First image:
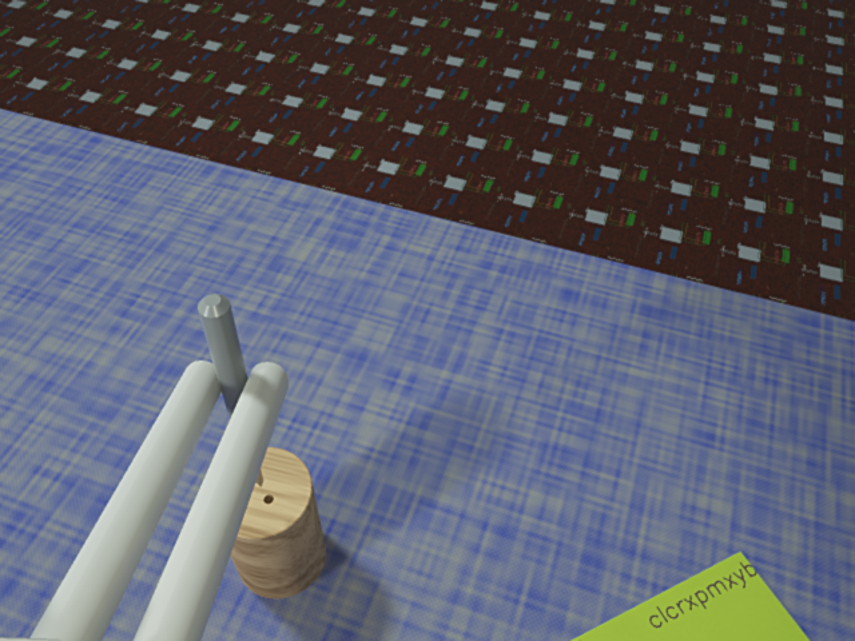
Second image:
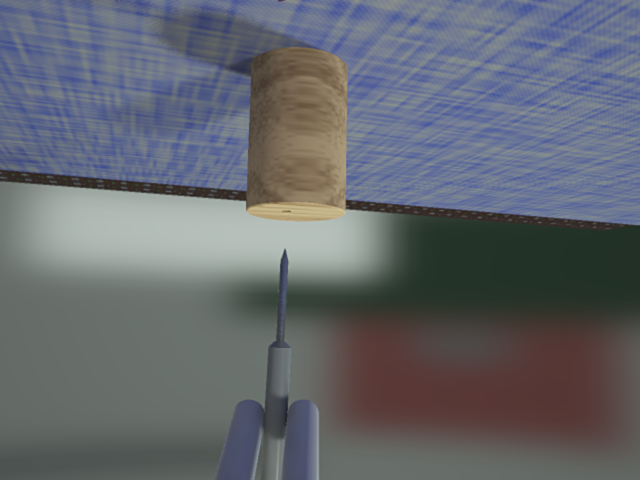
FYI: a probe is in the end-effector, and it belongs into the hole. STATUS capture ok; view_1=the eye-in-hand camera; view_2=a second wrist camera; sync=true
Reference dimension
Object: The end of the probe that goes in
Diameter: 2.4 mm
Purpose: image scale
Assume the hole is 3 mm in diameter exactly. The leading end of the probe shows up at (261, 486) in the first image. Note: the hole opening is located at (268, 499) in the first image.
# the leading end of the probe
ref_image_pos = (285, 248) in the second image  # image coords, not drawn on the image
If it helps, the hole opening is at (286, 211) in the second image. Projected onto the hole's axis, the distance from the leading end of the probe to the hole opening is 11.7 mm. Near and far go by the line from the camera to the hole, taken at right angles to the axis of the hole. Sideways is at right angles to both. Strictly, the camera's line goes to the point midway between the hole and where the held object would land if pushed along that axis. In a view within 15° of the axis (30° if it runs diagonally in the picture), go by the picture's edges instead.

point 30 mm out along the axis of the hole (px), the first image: (252, 446)
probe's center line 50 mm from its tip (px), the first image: (234, 383)
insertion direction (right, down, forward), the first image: [-0.01, 0.65, 0.76]
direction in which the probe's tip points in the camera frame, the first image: [-0.04, 0.65, 0.76]
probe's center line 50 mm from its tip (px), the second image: (275, 422)
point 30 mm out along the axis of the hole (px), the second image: (283, 310)
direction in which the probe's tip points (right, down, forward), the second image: [0.05, -0.99, 0.13]
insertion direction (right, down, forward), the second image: [0.02, -0.99, 0.14]
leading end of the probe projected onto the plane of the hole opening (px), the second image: (286, 210)
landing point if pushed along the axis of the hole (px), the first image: (267, 505)
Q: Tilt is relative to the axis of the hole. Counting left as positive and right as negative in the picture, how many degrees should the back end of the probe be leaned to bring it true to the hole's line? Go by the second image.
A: -1.5°
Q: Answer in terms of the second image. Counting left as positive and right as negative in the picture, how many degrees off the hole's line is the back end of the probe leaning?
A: 1.5°
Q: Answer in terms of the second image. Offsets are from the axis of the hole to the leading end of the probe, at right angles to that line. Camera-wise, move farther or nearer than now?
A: Farther
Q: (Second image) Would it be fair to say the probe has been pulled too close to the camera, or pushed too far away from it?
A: pulled
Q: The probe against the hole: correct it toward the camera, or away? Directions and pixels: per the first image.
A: away
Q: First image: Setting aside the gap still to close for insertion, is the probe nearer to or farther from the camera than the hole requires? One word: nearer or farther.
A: nearer
